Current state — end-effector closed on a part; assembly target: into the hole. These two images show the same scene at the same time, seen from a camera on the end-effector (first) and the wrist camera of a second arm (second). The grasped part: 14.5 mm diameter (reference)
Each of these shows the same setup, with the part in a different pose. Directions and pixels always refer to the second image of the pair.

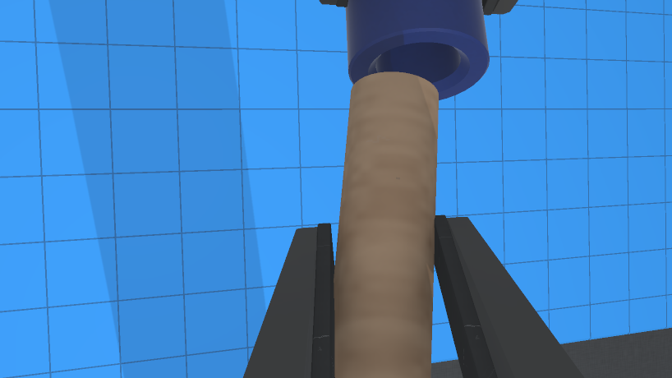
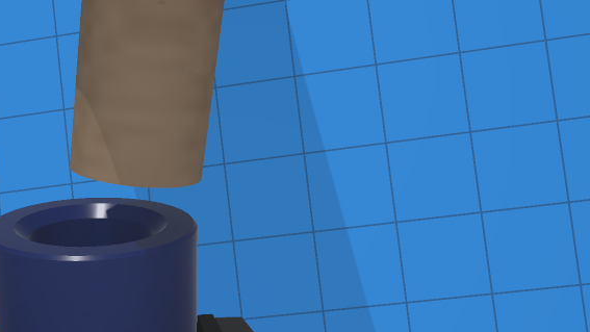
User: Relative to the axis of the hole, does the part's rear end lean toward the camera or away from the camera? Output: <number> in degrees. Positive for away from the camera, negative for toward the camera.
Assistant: 0

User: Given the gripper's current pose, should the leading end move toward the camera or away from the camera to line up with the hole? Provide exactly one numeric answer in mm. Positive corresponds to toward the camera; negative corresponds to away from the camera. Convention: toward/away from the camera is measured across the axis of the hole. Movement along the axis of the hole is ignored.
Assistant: -2

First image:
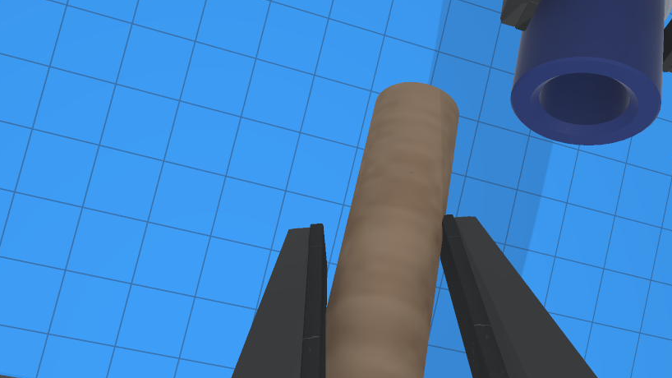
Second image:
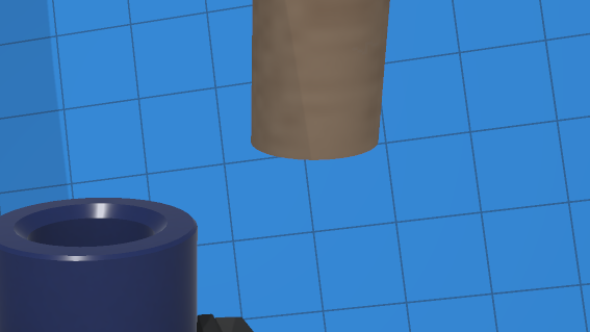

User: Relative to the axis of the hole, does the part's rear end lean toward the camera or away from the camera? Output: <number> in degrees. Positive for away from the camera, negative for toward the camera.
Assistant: -7

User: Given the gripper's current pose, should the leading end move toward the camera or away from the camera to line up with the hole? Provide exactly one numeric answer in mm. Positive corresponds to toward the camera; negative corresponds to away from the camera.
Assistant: 9

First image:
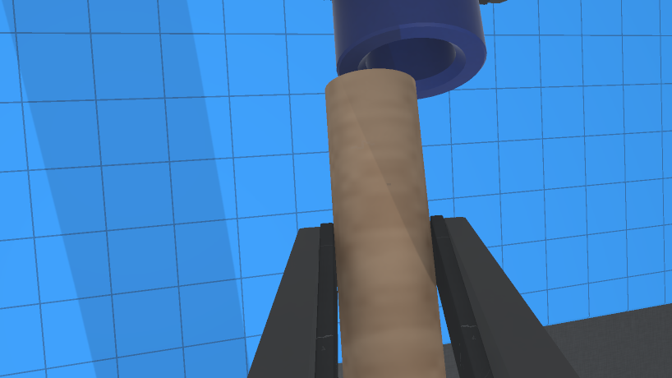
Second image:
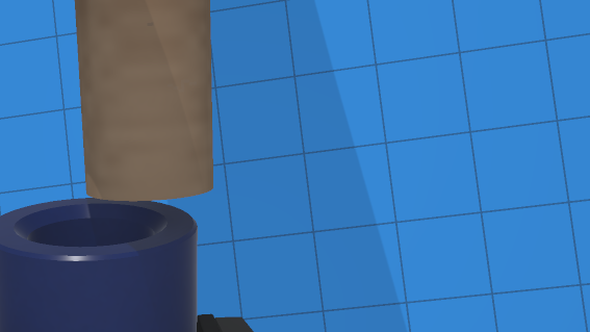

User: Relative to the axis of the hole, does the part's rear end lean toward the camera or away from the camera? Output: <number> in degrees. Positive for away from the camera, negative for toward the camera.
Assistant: 5

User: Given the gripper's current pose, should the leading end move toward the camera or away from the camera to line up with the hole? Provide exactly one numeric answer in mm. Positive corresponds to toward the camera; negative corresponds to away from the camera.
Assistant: 1

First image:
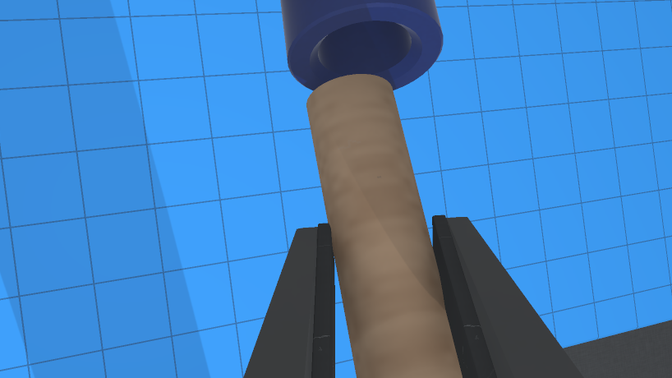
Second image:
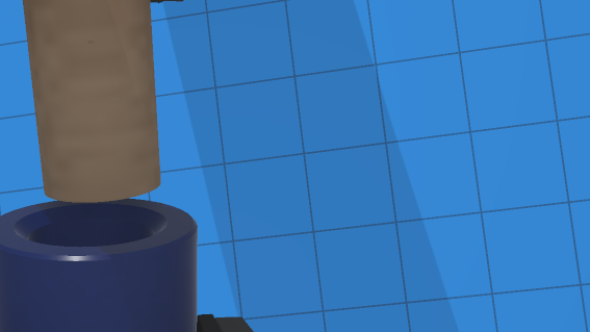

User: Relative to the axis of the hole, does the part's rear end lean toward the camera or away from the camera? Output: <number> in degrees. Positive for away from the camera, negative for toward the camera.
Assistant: -1

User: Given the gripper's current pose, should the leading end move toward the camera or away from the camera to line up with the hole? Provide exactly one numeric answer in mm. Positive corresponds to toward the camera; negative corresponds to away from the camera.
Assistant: 9

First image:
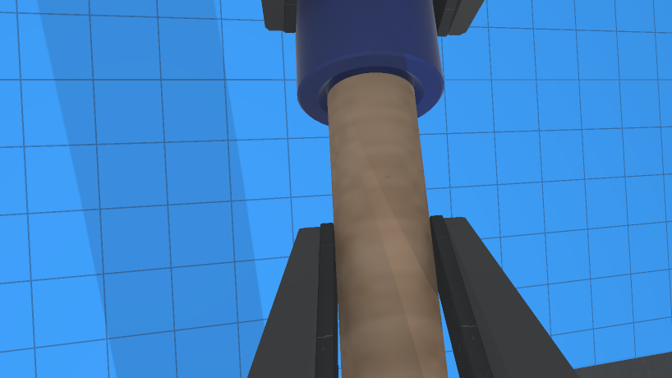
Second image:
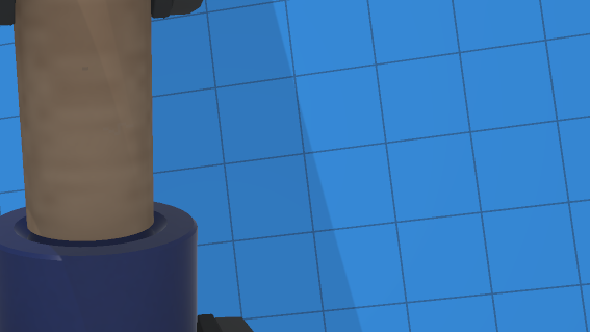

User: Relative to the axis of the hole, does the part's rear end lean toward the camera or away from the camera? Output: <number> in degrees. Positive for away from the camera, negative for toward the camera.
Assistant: 0

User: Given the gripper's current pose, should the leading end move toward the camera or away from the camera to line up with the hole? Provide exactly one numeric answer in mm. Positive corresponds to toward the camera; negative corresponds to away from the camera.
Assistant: 0

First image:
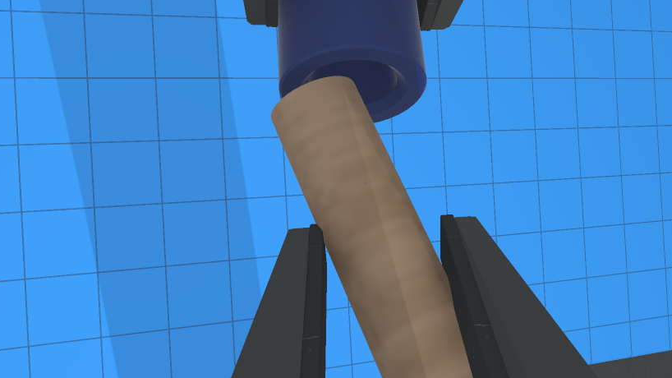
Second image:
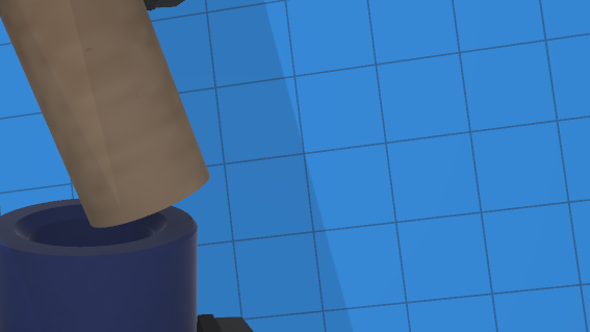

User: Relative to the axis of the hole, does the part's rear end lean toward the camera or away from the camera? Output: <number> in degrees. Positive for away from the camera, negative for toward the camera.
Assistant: 2

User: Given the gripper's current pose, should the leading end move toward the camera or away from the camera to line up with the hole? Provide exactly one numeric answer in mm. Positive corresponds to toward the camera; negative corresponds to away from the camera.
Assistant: 0
